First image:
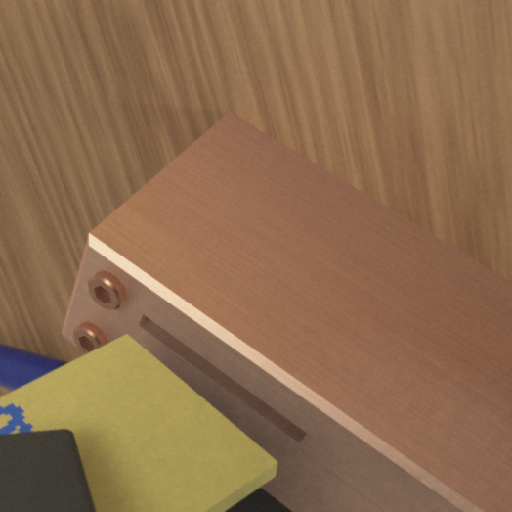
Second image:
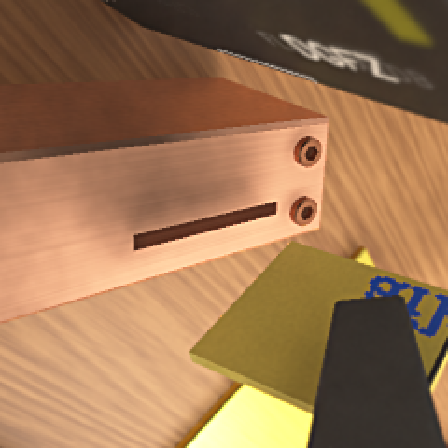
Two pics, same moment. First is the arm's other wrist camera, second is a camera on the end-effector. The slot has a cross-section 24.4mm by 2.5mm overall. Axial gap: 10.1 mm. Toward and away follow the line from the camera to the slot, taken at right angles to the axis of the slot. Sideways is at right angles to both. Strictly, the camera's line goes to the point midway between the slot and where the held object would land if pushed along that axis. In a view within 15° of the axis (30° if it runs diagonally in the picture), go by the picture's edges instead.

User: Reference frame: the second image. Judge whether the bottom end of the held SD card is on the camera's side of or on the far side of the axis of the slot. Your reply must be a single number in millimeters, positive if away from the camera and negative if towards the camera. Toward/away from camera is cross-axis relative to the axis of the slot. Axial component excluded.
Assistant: +5.5

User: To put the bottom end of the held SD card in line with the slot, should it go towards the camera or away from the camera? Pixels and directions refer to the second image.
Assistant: Towards

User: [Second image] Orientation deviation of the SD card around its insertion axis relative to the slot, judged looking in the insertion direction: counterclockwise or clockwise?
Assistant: counterclockwise

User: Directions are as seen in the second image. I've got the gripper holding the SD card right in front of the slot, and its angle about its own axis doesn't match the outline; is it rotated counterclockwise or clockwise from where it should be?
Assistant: It's rotated 18.7° counterclockwise from where it should be.

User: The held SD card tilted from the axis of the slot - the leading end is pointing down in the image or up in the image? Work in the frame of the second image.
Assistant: Down

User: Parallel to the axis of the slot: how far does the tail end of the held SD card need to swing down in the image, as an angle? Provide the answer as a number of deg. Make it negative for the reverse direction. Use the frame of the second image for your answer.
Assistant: +13.4

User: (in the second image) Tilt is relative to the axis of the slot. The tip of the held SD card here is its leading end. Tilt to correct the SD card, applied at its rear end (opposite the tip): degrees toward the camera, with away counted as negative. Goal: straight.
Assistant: 11.8°

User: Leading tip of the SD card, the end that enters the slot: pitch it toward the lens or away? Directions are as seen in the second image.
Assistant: Away
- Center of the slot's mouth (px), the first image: [219, 377]
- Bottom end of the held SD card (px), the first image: [196, 397]
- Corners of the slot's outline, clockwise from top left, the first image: [143, 314], [307, 433], [299, 443], [138, 325]
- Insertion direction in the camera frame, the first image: [0.60, -0.52, 0.60]
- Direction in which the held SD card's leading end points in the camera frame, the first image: [0.82, -0.34, 0.47]
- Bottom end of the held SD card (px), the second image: [245, 294]
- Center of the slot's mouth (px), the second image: [212, 223]
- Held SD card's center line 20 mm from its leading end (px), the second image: [361, 337]
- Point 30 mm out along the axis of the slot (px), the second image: [337, 309]
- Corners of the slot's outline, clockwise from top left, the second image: [132, 235], [277, 201], [276, 214], [133, 251]
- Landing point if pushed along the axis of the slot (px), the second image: [210, 267]
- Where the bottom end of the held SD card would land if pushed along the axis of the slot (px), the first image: [240, 342]

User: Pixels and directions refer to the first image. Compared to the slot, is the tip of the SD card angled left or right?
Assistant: Right.

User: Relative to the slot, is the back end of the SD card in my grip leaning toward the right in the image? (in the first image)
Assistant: No
